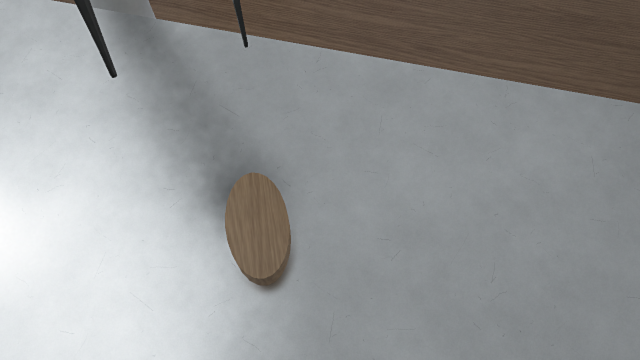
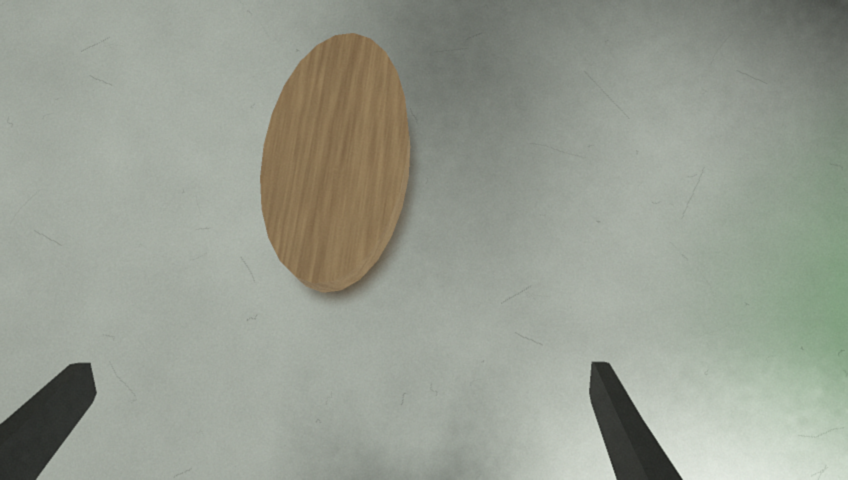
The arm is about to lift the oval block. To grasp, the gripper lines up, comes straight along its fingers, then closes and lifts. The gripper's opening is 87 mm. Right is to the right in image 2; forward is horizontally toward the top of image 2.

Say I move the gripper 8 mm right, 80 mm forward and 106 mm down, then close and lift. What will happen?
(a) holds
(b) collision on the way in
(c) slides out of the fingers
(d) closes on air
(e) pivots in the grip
b

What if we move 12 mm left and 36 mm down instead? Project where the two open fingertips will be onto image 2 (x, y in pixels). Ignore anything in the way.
(118, 386) and (501, 385)
